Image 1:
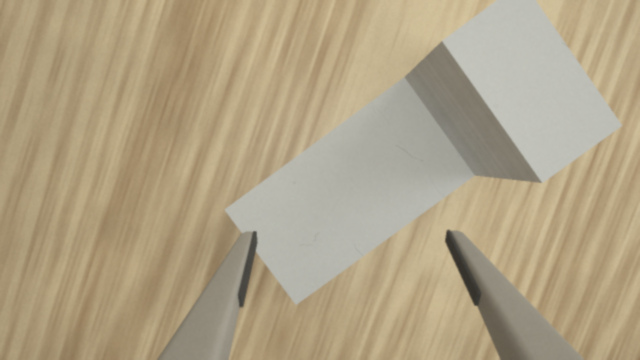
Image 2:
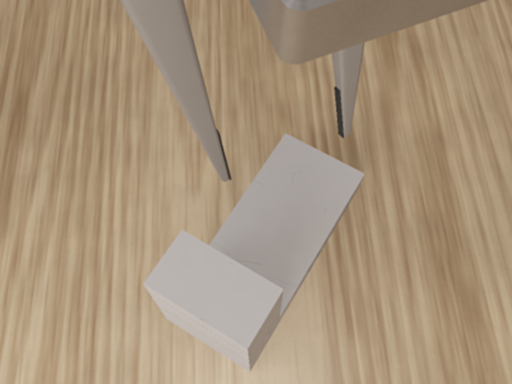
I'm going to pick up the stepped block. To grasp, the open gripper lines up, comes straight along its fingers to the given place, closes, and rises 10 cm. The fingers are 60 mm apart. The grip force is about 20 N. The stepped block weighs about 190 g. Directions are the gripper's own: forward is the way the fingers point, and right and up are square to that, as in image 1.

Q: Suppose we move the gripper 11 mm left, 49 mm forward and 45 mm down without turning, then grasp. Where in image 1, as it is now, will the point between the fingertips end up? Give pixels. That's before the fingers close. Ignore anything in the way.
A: (318, 251)

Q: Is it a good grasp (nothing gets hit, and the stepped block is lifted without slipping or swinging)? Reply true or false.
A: false

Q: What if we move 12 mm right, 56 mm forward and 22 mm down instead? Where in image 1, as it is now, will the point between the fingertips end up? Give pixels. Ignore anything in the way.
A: (366, 204)

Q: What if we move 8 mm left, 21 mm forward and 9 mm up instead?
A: (326, 180)

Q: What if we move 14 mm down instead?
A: (350, 269)

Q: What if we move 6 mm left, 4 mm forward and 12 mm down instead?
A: (333, 256)

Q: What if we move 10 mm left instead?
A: (321, 236)

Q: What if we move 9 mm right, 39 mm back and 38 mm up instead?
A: (419, 195)

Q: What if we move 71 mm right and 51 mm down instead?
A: (534, 344)
